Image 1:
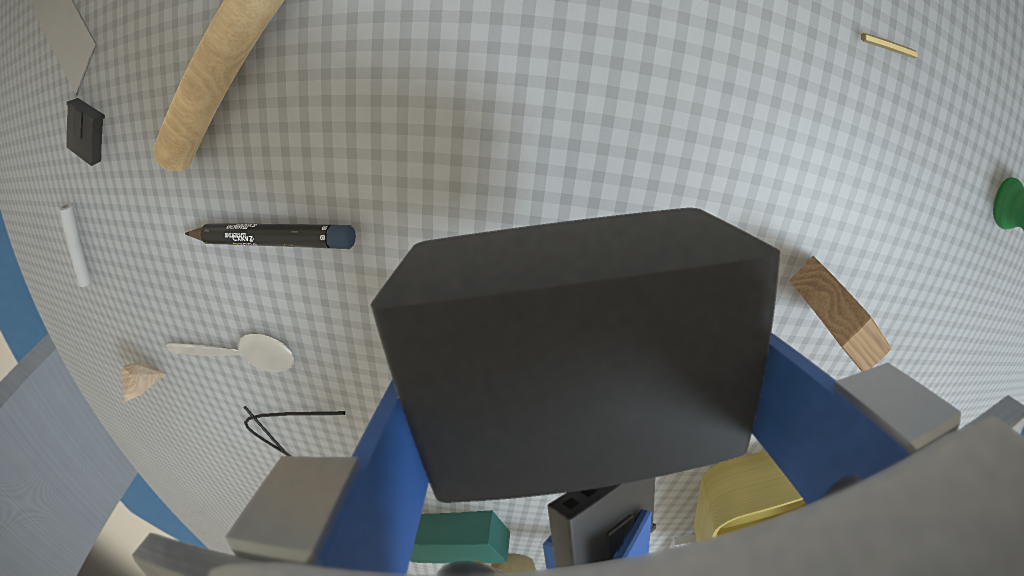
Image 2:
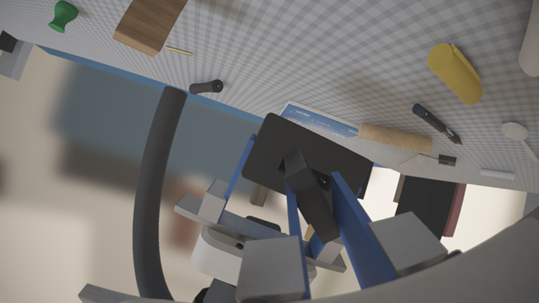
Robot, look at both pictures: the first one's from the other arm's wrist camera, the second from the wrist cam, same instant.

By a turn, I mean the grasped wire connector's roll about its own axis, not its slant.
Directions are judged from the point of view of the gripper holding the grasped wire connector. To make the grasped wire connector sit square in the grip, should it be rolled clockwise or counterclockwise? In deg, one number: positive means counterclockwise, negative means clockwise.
-20
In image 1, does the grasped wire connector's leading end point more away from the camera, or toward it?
Toward
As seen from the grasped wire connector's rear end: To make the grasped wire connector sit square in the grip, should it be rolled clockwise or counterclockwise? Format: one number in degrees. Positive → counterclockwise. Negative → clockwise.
-20
